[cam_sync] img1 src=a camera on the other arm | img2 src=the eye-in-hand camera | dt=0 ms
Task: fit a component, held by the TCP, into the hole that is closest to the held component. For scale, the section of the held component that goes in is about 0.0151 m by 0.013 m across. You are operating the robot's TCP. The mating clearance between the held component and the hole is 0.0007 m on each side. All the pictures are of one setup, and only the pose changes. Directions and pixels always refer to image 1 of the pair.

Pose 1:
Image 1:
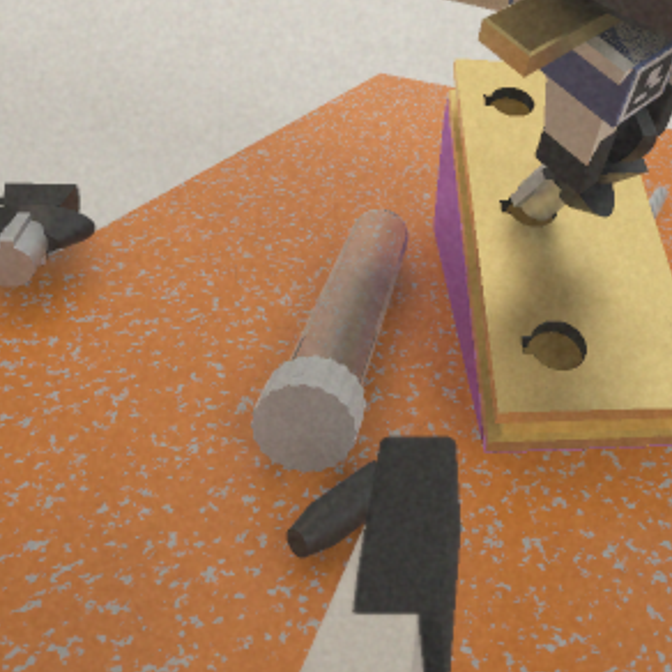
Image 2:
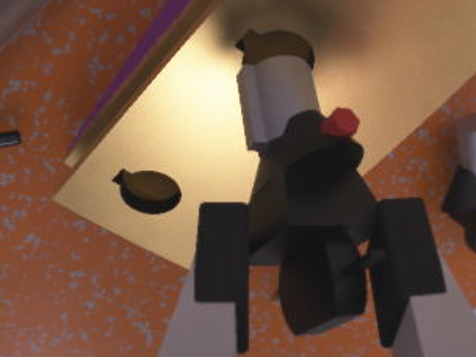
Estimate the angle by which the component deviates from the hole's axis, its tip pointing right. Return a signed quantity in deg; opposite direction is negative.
-22
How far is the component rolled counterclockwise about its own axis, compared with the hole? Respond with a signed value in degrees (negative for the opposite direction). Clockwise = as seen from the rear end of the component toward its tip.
18
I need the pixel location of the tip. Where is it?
(535, 200)
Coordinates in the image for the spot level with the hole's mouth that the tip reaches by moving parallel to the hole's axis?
(532, 208)

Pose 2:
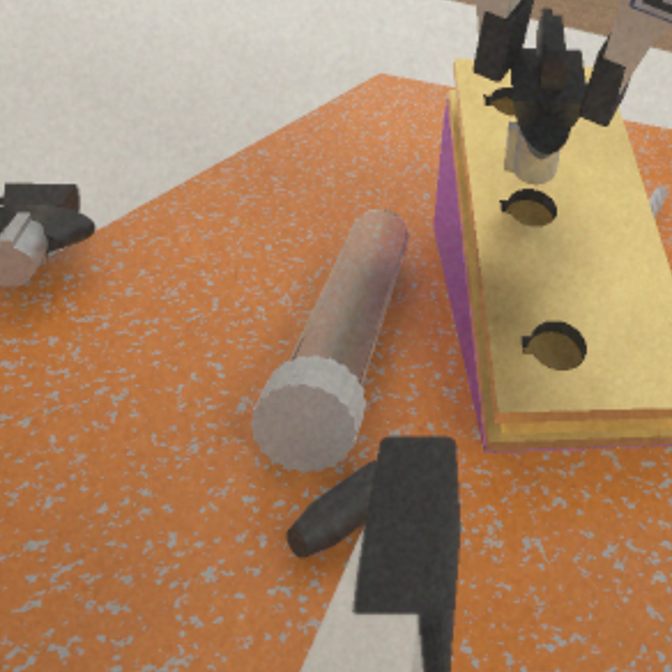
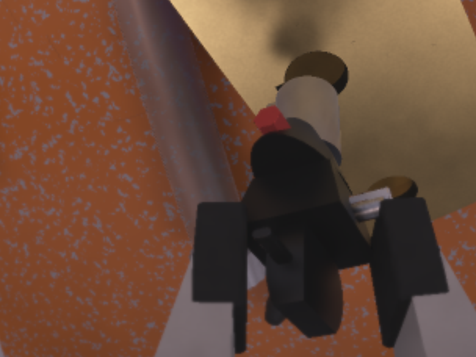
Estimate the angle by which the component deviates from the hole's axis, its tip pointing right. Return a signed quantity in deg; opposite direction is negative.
5
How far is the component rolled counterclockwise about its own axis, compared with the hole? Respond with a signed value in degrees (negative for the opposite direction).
-4
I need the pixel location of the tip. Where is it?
(534, 168)
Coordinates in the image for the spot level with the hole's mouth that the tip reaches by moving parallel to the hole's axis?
(526, 195)

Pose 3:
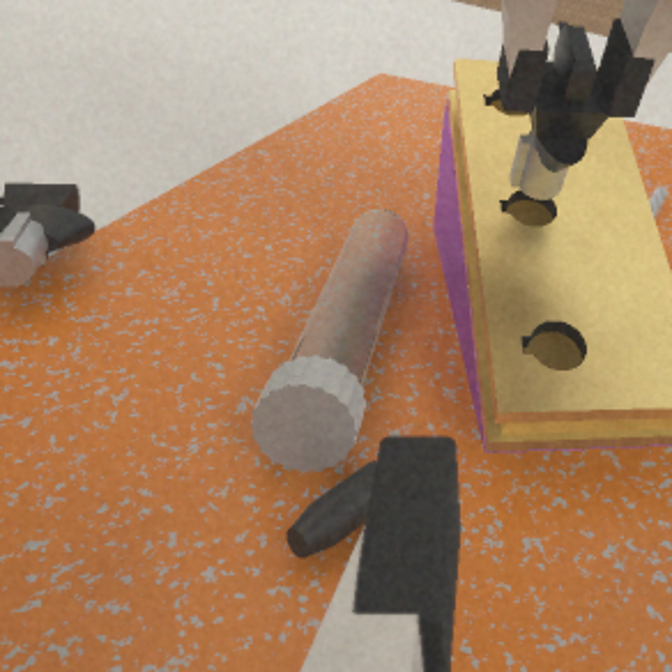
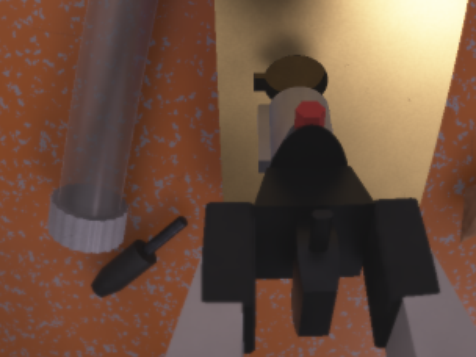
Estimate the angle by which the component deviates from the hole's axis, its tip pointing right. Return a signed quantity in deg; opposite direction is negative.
0
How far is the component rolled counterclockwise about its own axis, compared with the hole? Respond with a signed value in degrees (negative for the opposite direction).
0
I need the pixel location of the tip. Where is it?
(539, 183)
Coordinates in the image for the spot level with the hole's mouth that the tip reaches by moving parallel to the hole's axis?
(532, 207)

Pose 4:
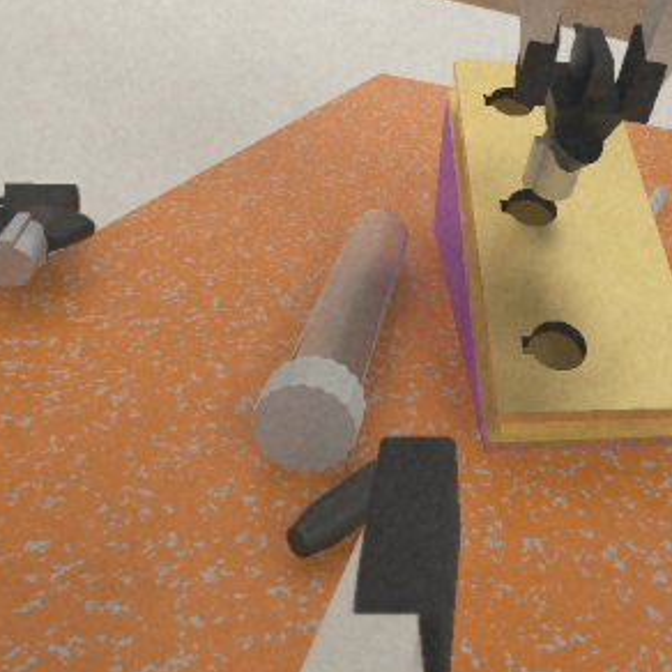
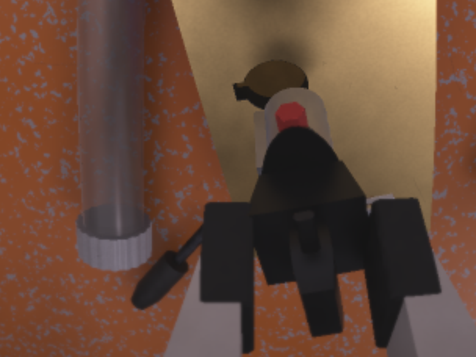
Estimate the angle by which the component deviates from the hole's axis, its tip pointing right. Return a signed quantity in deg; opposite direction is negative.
-1
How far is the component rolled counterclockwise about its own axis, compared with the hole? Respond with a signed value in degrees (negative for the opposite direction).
1
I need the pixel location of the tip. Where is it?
(551, 185)
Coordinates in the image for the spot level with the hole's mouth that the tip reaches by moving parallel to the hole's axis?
(544, 207)

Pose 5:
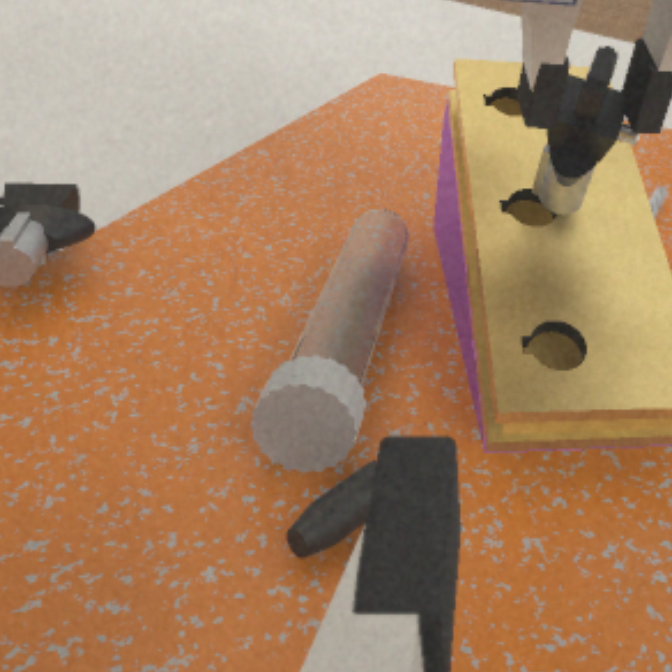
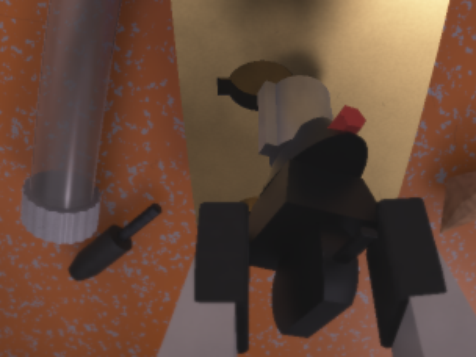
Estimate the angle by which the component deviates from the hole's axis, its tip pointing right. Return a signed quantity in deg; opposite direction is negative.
0
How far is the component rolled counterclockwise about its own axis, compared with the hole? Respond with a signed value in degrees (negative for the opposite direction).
-24
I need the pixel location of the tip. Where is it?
(560, 198)
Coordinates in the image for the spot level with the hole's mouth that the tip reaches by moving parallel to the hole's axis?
(557, 207)

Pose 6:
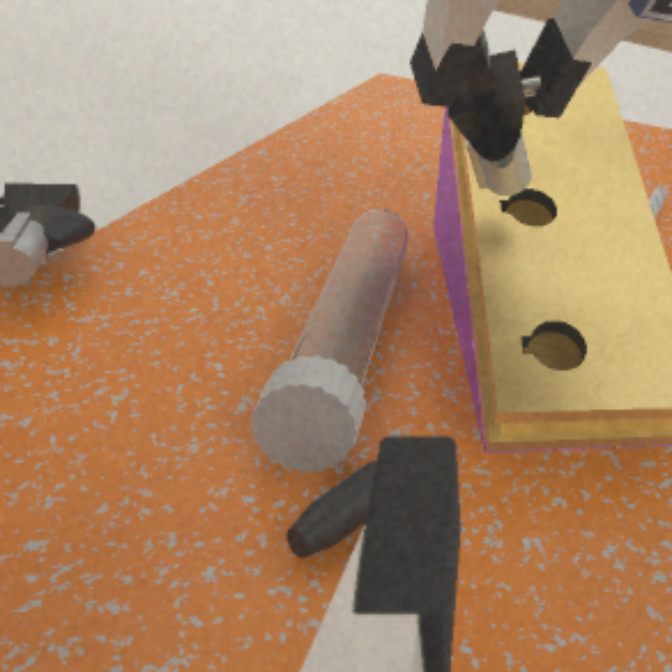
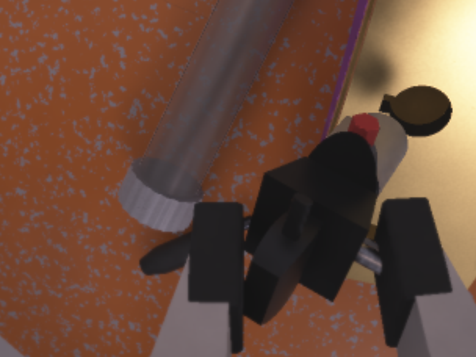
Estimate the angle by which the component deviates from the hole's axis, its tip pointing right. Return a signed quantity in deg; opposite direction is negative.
20
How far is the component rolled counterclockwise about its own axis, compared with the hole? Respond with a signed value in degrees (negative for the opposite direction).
-1
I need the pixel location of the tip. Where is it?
(509, 179)
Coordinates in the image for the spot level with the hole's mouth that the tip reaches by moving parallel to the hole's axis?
(501, 208)
